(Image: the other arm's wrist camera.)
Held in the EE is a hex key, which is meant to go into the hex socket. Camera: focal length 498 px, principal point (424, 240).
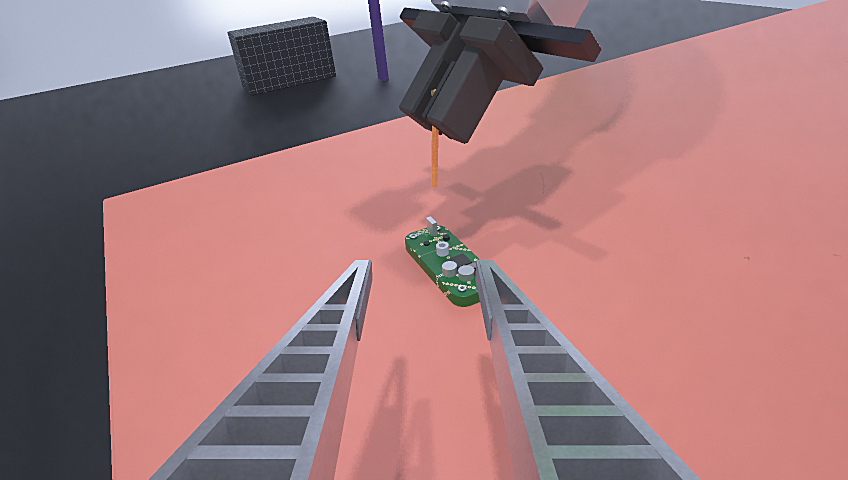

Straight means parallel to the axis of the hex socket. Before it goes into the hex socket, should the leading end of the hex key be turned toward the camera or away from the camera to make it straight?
toward
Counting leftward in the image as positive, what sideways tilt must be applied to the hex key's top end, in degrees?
5°
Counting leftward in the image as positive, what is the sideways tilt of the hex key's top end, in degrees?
-5°
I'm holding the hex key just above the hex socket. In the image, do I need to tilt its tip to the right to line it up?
Yes
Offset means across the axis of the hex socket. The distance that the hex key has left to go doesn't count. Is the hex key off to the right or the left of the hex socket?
It's off to the left.
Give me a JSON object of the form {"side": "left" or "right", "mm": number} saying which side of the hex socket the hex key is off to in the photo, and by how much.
{"side": "left", "mm": 1.8}
